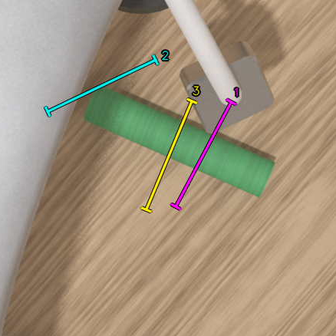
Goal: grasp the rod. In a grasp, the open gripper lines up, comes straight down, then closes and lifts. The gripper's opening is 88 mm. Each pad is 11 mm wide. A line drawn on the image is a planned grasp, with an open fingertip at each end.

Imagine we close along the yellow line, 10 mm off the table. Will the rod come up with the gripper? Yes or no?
Yes
